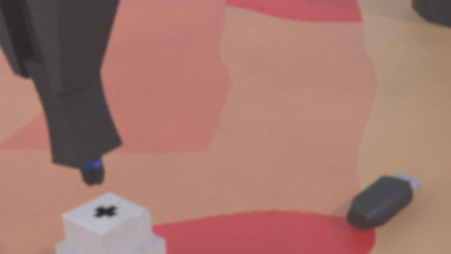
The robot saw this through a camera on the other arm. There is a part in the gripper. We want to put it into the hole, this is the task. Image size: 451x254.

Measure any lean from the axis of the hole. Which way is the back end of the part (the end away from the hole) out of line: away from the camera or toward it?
Away from the camera
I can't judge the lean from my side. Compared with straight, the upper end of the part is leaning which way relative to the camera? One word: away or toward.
away
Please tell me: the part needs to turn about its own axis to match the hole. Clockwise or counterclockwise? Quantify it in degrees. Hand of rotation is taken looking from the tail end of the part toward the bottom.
Can't tell exactly from this view: somewhere between 32° clockwise and 4° counterclockwise. I'd look again from closer, or from another side.
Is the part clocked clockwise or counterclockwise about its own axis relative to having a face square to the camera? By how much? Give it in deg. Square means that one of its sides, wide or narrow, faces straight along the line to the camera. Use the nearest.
Unclear from this view: probably between 29° counterclockwise and 65° counterclockwise. I'd look again from closer, or from another side.
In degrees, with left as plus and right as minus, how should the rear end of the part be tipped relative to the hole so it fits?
-7°
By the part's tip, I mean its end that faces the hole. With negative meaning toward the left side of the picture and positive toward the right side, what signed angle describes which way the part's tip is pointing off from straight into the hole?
+7°
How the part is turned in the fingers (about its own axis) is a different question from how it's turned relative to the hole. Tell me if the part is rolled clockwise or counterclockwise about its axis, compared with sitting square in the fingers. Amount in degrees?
Unclear from this view: probably between 24° clockwise and 11° counterclockwise. A closer look or another angle would help.
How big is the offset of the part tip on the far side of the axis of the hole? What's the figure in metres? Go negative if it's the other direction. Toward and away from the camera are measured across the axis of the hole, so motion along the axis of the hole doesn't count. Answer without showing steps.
-0.0008
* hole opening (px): (105, 211)
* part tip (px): (95, 183)
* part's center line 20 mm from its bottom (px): (74, 102)
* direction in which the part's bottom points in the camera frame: [0.19, 0.85, 0.49]
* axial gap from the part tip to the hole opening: 0.0082 m
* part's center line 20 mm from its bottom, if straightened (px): (84, 103)
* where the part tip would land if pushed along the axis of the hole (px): (100, 214)
